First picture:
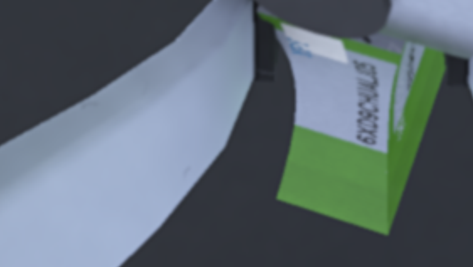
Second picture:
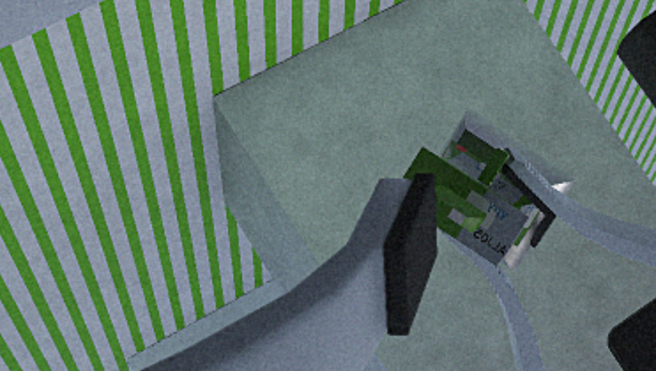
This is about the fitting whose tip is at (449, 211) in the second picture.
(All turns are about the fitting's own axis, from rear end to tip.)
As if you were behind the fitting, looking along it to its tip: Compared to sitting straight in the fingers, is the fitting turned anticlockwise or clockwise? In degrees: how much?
clockwise, 17 degrees
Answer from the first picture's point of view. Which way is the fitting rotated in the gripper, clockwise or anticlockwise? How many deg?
clockwise, 17 degrees
